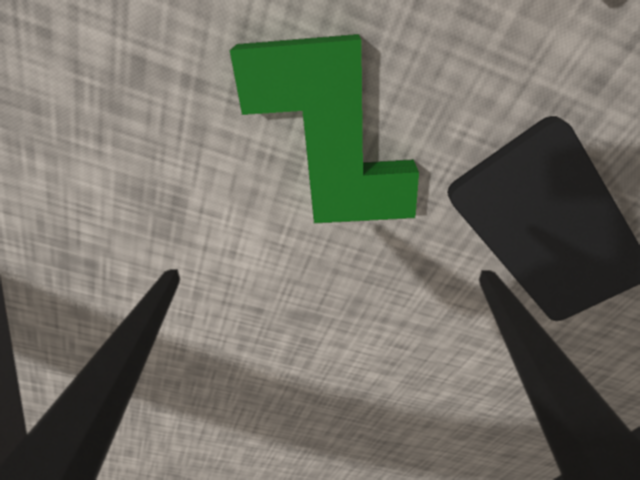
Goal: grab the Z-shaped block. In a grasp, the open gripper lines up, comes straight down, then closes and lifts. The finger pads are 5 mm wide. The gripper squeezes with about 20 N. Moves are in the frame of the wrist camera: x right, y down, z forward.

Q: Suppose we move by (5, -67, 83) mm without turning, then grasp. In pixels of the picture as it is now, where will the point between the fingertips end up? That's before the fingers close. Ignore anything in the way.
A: (334, 125)

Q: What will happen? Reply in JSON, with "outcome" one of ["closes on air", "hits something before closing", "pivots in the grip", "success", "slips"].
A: {"outcome": "success"}
